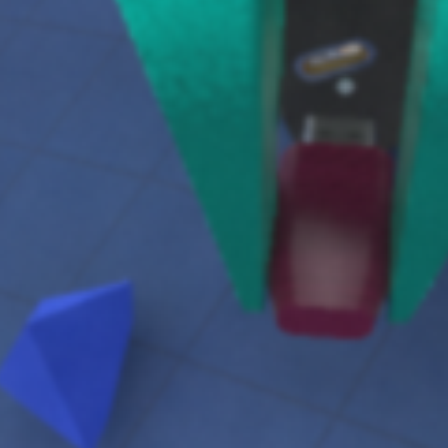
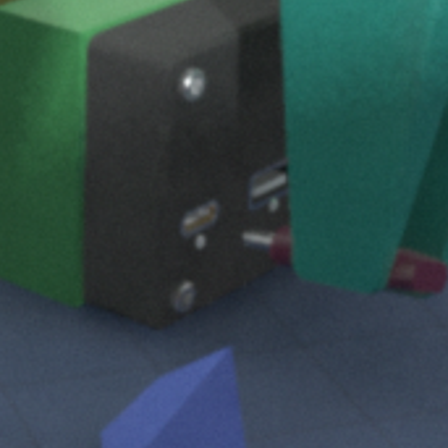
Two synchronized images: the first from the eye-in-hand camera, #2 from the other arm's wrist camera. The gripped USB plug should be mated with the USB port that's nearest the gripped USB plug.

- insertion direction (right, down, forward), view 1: [0.05, -0.85, 0.52]
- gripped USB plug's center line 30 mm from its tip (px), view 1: (325, 306)
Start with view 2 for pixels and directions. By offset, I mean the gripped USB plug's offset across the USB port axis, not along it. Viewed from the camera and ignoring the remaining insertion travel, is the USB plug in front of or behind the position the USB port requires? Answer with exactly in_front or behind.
behind
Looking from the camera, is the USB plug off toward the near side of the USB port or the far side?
Far side
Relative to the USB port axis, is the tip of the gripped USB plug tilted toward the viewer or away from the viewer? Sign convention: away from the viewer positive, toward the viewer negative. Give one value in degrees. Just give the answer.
4
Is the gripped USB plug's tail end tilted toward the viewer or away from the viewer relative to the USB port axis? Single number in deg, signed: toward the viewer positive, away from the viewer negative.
4
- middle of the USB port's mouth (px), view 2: (199, 218)
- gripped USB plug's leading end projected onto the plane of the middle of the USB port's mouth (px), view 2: (202, 220)
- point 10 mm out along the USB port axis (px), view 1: (334, 117)
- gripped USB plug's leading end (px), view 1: (340, 124)
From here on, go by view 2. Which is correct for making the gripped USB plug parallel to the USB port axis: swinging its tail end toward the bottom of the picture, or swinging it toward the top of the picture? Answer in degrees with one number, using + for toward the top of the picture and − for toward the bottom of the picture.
-6
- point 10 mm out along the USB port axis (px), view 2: (249, 235)
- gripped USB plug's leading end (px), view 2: (256, 238)
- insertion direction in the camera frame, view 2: [-0.72, -0.31, 0.62]
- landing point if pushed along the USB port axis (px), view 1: (340, 61)
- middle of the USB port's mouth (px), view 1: (334, 60)
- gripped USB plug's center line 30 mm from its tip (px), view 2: (417, 273)
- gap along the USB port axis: 11 mm
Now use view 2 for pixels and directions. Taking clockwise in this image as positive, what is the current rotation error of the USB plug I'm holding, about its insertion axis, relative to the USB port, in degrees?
+22°
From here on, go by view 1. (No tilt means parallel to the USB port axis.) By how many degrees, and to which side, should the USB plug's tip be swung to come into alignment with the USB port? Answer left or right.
3 degrees, left
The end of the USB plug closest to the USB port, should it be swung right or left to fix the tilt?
It should be swung left.
